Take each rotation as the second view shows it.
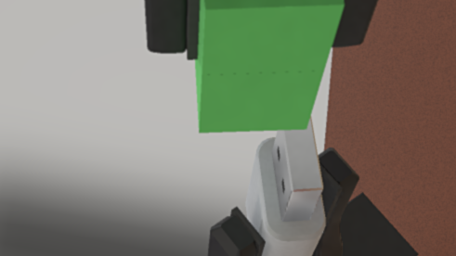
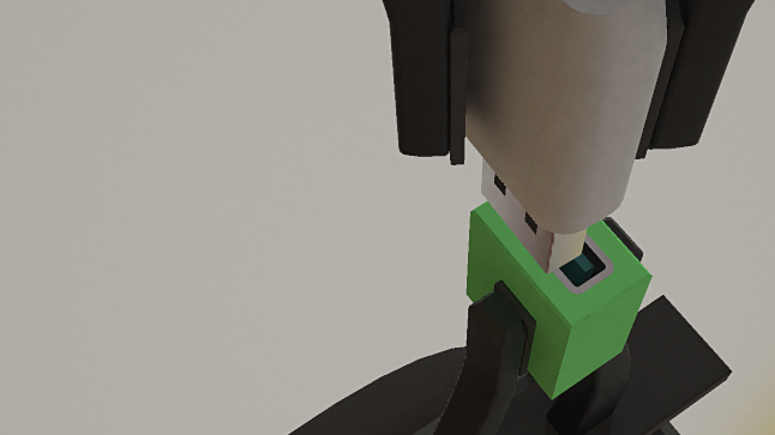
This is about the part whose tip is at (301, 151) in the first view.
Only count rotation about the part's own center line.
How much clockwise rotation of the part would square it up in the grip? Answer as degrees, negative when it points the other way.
31
